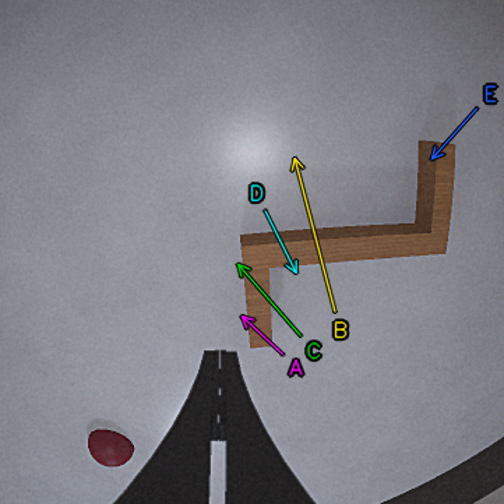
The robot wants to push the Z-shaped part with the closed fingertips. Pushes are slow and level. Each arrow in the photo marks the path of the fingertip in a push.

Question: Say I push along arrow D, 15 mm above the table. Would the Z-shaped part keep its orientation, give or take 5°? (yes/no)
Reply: no
